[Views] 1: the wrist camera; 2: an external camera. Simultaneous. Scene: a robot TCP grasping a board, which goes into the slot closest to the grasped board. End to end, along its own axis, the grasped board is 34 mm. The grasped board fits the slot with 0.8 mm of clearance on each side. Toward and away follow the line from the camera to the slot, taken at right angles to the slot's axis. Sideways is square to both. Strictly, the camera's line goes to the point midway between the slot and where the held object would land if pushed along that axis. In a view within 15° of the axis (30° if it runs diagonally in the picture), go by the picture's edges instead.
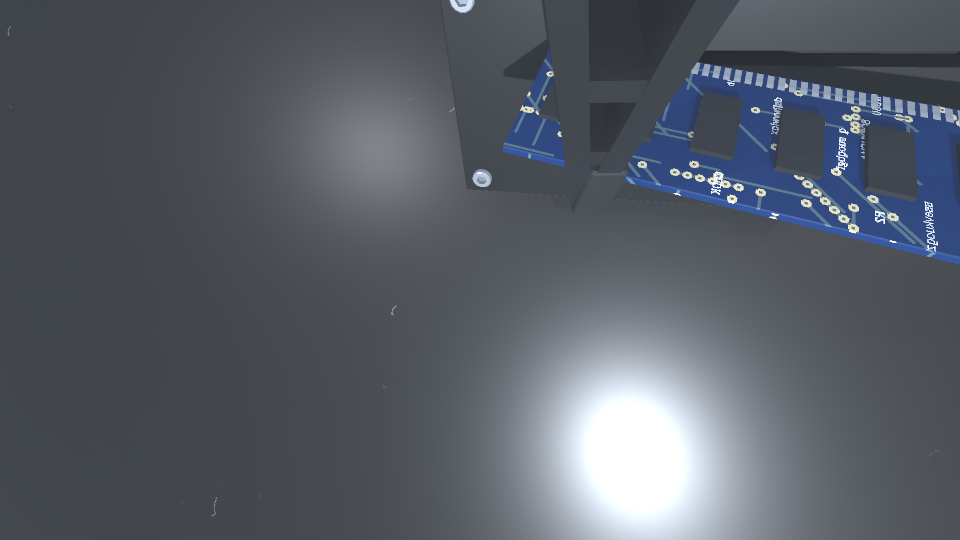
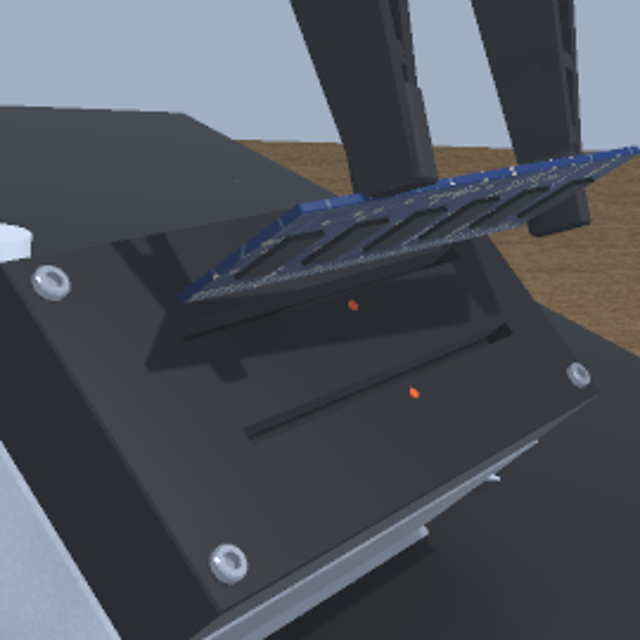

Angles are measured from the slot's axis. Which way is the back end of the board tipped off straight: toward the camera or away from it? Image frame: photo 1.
The back end is tipped away from the camera.

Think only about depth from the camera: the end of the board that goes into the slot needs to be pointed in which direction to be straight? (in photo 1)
Away from the camera

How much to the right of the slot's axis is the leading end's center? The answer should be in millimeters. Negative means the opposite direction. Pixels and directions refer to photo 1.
0.5

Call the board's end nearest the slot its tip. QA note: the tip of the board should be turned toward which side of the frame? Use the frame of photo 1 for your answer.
Left

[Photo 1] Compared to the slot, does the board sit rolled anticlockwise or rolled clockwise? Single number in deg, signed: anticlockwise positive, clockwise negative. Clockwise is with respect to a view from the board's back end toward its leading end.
-5.1

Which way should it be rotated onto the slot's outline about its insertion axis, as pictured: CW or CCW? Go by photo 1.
CCW
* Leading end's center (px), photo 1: [765, 77]
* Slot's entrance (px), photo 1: [755, 58]
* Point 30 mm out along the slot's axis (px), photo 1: [783, 140]
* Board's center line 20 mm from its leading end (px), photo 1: [754, 149]
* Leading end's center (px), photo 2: [369, 257]
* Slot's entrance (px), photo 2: [339, 286]
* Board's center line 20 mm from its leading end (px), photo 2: [440, 210]
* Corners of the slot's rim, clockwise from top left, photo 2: [176, 324], [450, 247], [459, 259], [187, 340]
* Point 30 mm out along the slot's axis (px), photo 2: [446, 187]
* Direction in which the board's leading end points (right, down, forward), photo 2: [-0.62, 0.38, 0.69]
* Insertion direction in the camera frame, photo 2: [-0.64, 0.57, 0.52]
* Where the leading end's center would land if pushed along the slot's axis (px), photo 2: [339, 285]
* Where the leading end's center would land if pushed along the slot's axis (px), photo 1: [758, 56]
